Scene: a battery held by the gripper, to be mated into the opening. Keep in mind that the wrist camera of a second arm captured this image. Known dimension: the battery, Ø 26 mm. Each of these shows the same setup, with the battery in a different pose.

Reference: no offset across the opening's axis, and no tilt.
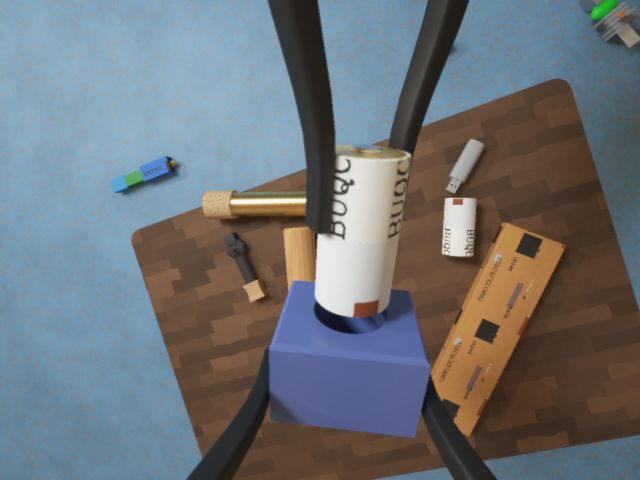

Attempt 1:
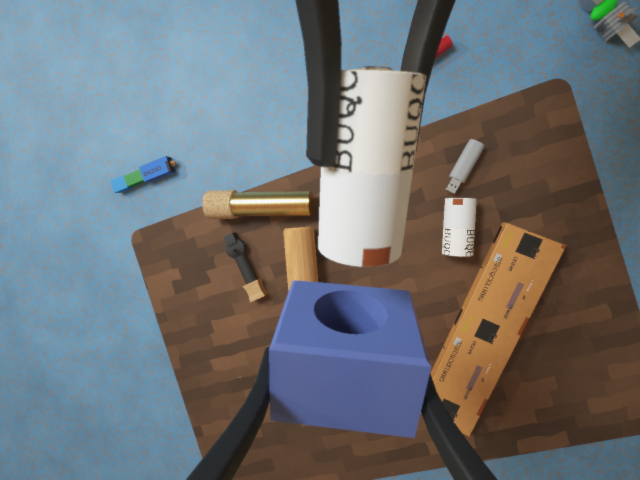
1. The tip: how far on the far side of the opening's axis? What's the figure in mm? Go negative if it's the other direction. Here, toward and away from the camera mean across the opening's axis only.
-5
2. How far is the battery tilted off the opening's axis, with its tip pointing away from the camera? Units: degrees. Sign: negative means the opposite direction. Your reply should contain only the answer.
-1
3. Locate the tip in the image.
[359, 248]
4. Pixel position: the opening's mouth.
[350, 310]
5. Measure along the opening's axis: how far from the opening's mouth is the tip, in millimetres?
27 mm

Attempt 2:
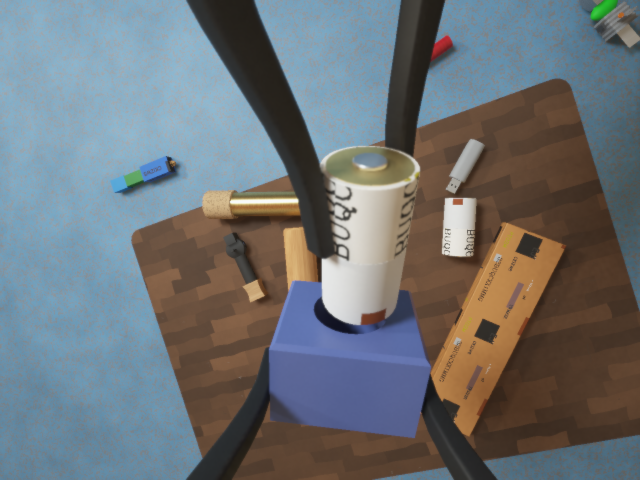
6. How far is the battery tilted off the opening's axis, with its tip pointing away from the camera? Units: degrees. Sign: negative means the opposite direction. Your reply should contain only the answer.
14
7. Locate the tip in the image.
[359, 296]
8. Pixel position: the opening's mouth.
[350, 310]
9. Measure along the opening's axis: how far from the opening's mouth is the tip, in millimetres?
6 mm
